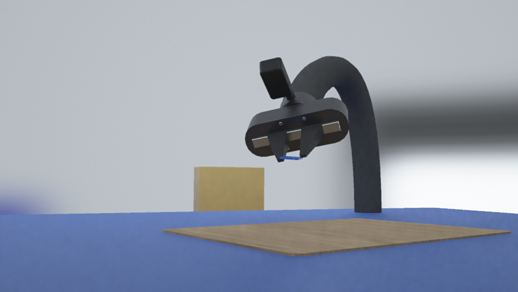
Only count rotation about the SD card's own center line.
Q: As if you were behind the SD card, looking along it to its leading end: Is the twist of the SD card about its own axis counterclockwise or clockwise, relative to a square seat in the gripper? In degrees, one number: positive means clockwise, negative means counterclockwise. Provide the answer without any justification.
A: -14
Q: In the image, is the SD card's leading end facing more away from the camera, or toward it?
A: Toward
